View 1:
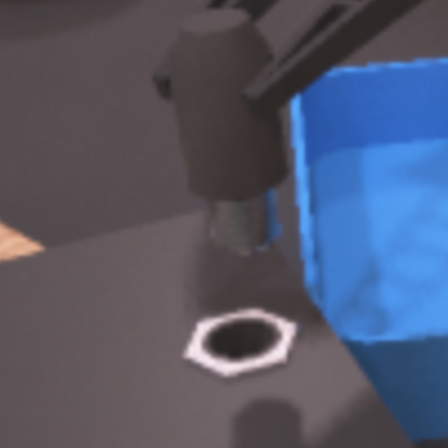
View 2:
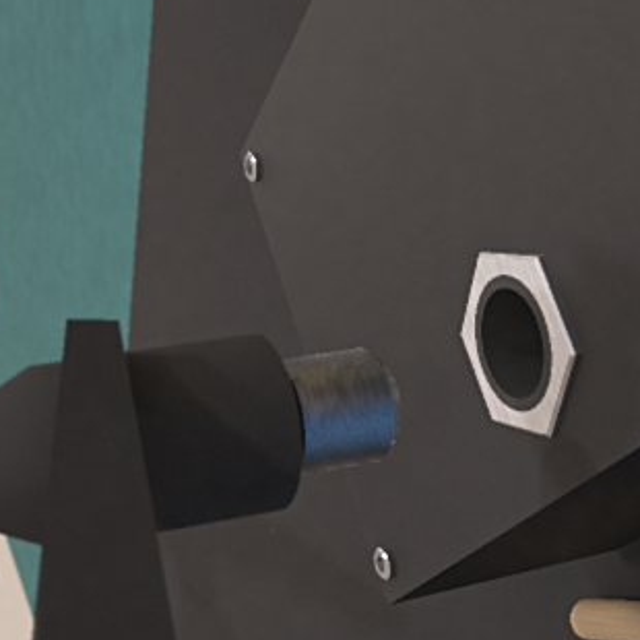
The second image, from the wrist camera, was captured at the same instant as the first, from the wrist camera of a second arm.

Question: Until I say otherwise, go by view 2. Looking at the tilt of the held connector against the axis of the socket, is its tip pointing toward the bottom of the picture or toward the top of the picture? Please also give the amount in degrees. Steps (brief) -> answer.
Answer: Tip at x=382, y=402
30 mm back along its center line: x=121, y=445
If it were straight, that would be at x=121, y=456
The difference has a component of 10.8 px toward the top of the picture
At about 9.57 px/mm, that's 10.8 / 9.57 = 1.1 mm
Its tail end leans asin(1.1 / 30) = 2° that way, so its tip points toward the bottom of the picture
So: Down, 2°
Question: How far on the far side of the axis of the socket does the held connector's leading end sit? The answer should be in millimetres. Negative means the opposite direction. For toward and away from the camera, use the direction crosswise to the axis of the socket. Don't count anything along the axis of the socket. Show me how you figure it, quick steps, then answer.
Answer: View 2: tip at x=382, y=402, socket at x=511, y=343
View 1: tip at x=248, y=243, socket at x=241, y=339
Let g be the gap along the axis, d the offset away from view 2's camera, and s the offset downward in view 2
s ≈ 3.6 mm
In view 2 it looks 14.4 mm out along the axis: 0.86 g + 0.5 d - 0.01 s = 14.4
In view 1 it looks 17.9 mm out along the axis: 0.84 g - 0.54 d - 0.05 s = 17.9
Solving: g = 19.0 mm, d = -3.9 mm
So: -3.9
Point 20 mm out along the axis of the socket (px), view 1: x=229, y=250
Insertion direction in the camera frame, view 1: [0.01, 0.86, 0.51]
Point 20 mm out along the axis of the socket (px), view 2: x=352, y=375
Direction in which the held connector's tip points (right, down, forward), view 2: [0.96, -0.16, 0.24]
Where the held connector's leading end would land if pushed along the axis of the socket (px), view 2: x=536, y=371
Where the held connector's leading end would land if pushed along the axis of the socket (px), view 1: x=259, y=326
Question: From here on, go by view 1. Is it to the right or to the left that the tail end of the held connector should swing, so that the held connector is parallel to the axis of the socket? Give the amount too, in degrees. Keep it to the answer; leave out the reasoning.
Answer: Right, 2°
